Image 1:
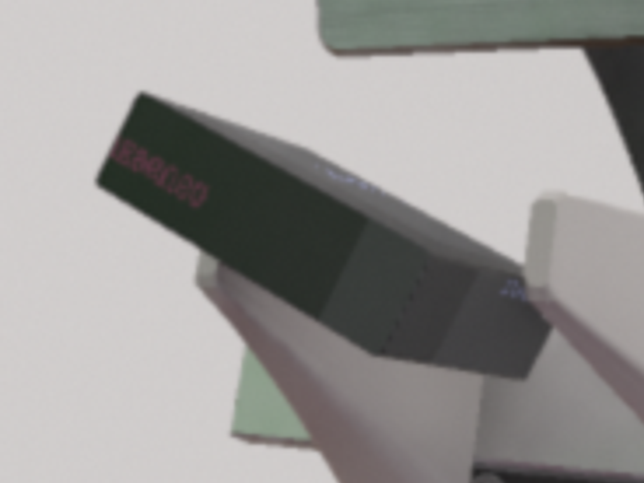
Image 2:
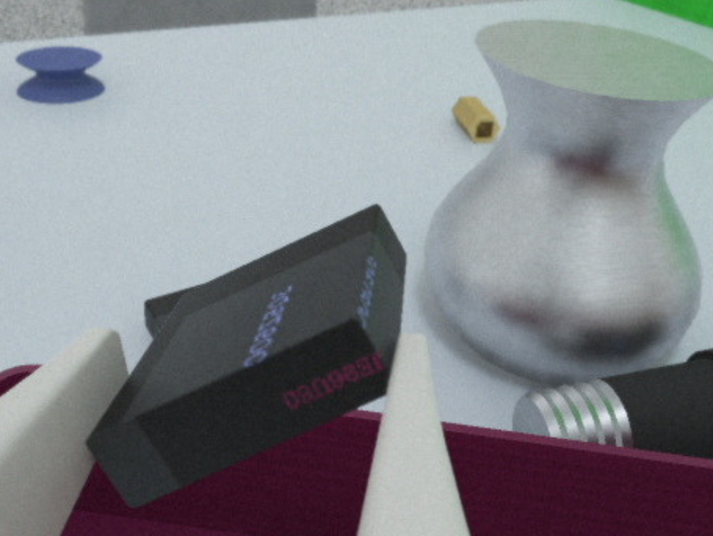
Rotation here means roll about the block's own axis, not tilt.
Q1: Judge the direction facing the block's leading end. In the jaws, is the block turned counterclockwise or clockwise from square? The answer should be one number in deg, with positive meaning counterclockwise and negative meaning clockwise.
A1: -26
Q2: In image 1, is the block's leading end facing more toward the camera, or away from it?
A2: toward
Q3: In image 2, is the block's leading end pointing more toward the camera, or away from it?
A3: away
